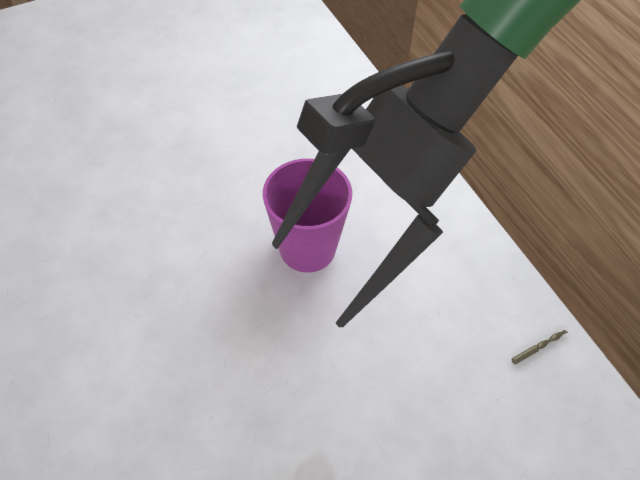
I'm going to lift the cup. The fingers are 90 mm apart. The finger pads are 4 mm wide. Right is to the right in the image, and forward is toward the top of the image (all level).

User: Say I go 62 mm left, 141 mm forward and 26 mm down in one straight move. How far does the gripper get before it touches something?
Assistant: About 37 mm
